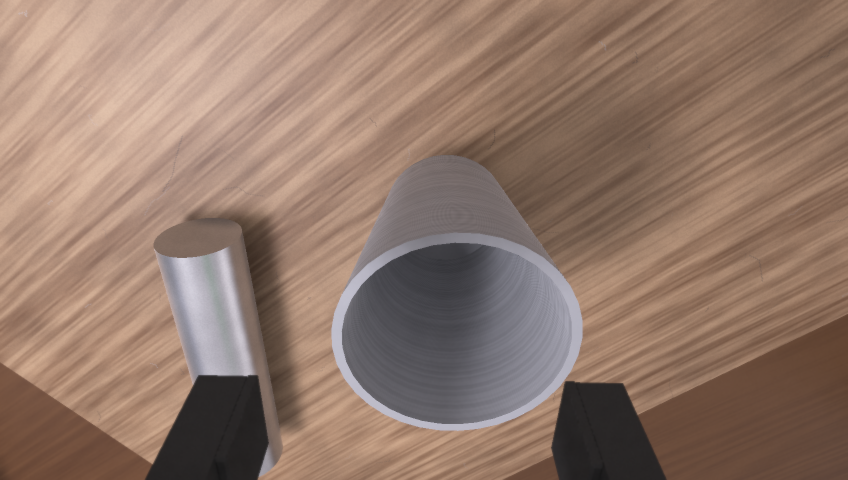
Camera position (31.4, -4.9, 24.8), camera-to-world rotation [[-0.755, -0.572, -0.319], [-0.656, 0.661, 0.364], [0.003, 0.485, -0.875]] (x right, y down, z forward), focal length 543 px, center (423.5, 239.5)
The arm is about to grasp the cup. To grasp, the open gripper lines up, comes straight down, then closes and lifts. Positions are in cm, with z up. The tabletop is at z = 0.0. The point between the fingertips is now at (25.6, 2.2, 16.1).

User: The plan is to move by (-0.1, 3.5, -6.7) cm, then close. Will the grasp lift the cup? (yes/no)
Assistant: yes

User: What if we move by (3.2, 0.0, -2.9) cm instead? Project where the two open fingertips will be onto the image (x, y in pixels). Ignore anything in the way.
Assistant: (184, 259) and (444, 265)

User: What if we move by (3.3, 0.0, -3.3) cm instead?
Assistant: (189, 250) and (443, 255)

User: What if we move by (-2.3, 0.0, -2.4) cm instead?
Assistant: (358, 382) and (594, 387)
